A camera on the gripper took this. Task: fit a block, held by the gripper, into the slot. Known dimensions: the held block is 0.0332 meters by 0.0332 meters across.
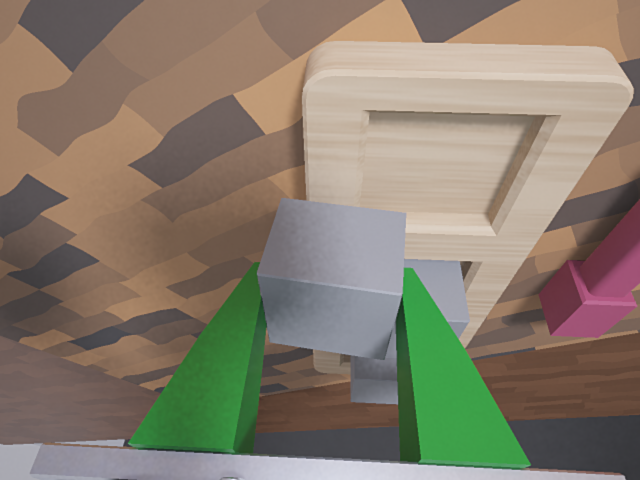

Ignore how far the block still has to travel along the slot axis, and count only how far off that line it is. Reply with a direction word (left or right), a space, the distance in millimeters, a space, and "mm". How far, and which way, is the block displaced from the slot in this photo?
left 28.2 mm
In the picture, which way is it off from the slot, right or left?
left
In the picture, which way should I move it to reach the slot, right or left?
right
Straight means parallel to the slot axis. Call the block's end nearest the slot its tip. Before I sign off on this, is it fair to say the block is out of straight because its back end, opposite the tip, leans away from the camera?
No
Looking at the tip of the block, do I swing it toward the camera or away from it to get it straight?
Toward
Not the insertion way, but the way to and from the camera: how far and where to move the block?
14.8 mm closer to the camera
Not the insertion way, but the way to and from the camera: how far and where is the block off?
14.8 mm too far from the camera
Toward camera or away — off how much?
14.8 mm away from the camera.
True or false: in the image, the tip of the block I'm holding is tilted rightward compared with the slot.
True
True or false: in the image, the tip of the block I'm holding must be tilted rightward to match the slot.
False
